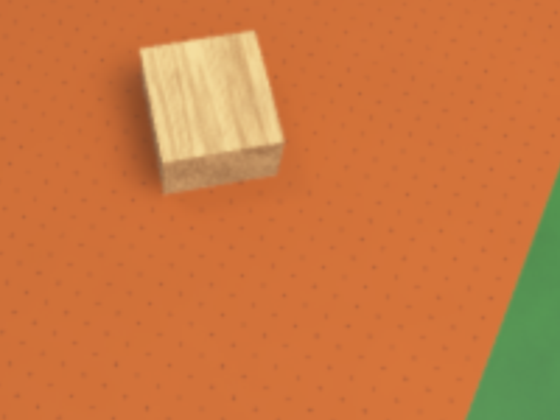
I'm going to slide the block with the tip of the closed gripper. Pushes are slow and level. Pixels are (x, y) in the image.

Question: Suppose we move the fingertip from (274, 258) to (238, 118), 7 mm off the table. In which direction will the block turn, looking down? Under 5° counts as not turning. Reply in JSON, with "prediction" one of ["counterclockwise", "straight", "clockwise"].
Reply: {"prediction": "counterclockwise"}
